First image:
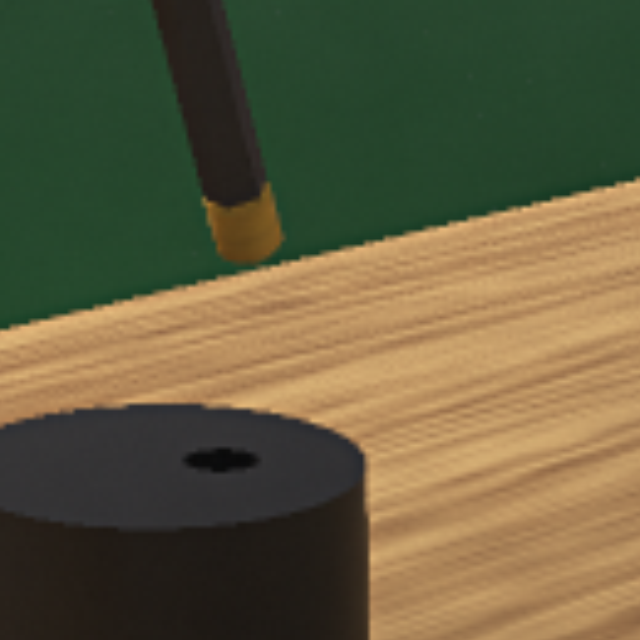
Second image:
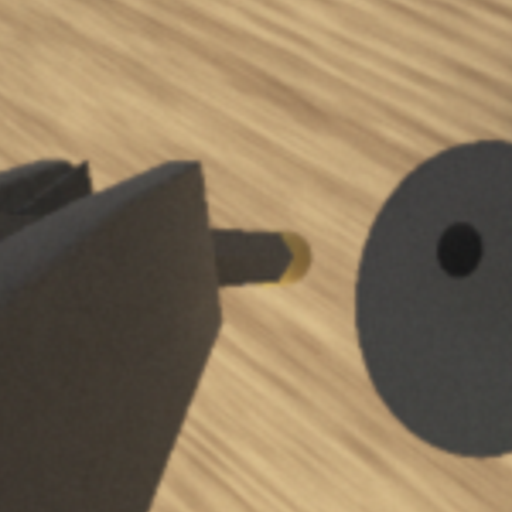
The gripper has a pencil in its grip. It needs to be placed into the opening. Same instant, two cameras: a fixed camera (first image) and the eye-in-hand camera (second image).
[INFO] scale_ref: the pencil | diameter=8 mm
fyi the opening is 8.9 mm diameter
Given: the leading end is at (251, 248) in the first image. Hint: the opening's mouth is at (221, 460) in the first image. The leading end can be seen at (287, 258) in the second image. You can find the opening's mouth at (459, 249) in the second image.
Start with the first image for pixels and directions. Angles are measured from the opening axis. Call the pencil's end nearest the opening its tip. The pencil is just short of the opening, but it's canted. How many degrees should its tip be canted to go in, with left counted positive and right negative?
+11°
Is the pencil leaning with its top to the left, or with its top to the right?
Top to the left
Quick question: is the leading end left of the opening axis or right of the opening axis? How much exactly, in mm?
right, 4 mm
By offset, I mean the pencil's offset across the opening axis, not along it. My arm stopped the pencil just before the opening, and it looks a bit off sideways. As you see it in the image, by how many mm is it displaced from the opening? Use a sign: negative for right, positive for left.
-4 mm
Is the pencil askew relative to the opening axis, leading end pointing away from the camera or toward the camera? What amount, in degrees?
away, 24°
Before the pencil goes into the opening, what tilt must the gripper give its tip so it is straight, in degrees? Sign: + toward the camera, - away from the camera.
+24°
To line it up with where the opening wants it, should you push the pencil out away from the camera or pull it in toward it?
Pull in
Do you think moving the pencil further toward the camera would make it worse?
No
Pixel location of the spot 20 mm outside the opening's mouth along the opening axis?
(218, 293)
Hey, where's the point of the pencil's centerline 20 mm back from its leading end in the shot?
(216, 114)
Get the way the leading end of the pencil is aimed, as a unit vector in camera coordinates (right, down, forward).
[0.26, 0.82, 0.51]
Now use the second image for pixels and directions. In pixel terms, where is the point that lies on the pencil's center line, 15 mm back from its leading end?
(249, 258)
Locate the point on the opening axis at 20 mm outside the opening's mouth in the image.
(378, 244)
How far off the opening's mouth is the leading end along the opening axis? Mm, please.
22 mm
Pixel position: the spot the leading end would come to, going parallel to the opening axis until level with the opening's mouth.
(382, 261)
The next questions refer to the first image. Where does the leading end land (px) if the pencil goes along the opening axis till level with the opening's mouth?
(254, 422)
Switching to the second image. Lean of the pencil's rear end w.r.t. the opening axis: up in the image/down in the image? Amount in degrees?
down, 1°
